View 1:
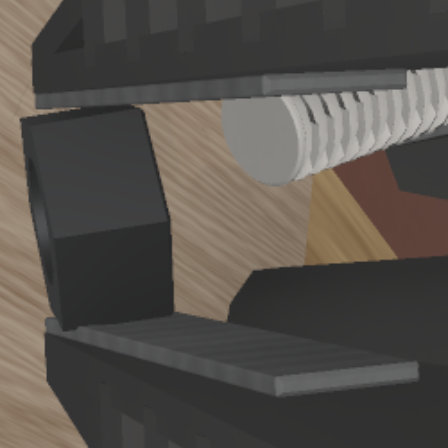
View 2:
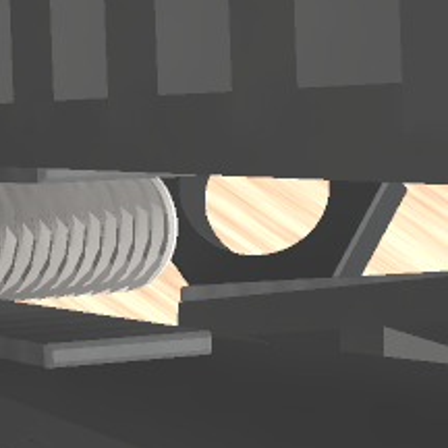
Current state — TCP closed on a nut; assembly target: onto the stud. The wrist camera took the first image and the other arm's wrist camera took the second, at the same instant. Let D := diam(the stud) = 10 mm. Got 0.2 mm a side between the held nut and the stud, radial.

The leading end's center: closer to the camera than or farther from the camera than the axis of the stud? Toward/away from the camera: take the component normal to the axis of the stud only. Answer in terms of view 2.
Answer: Closer
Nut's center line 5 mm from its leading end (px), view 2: [265, 194]
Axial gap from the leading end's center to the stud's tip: 12.9 mm
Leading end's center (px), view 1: [148, 204]
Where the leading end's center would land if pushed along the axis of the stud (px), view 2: [135, 190]
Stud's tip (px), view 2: [122, 224]
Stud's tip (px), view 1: [258, 131]
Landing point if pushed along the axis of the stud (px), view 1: [277, 158]

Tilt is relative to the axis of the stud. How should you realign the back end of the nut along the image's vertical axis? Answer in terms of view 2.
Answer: Tilt it up

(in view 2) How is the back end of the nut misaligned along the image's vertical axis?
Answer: Tilted down
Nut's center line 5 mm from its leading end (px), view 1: [85, 214]

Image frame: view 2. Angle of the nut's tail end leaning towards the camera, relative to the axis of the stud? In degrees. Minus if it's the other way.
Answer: -25

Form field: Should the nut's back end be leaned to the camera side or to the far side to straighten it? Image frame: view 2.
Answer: The back end should be leaned 25° to the camera side.
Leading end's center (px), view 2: [252, 186]
